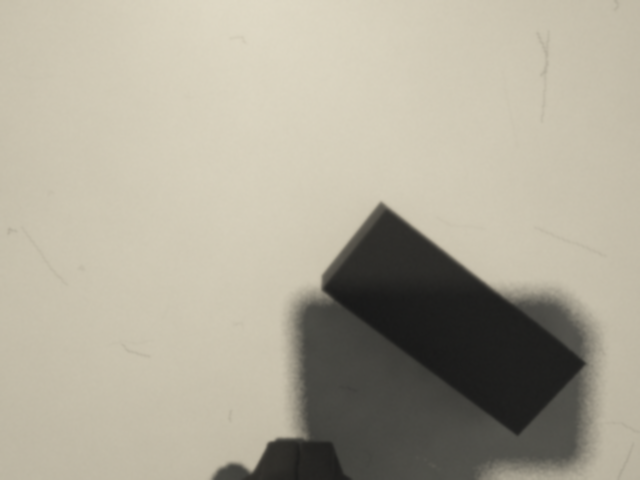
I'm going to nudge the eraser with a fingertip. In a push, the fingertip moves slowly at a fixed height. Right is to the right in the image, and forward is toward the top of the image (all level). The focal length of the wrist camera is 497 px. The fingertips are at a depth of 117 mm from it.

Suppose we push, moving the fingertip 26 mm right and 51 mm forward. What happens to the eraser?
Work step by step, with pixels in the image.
The push goes from (300, 474) to (421, 265).
In the image, it goes mostly up.
The center of mass is at (448, 317).
The push's line passes left of the center of mass.
Pushing up, left of the center of mass, turns it clockwise.
Answer: It slides, and turns clockwise by about 50° (seen from above).

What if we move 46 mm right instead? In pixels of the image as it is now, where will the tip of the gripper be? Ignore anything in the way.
(499, 477)

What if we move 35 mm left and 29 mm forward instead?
(144, 357)
